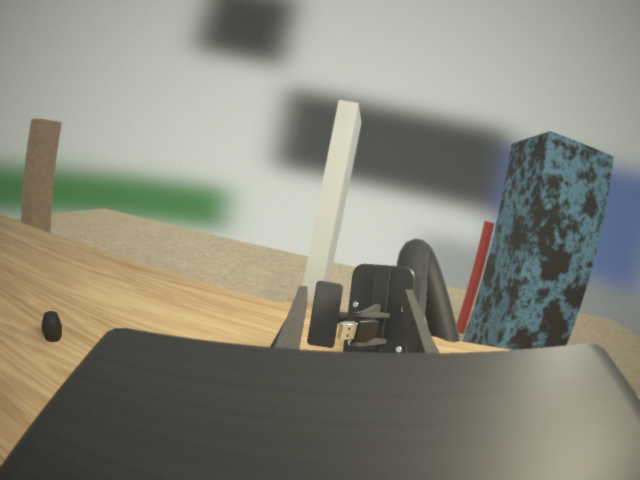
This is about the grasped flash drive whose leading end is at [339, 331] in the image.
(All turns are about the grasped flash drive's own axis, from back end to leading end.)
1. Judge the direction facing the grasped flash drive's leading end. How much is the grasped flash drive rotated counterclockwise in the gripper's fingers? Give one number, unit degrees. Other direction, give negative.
-18
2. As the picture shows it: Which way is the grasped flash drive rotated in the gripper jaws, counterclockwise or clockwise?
clockwise
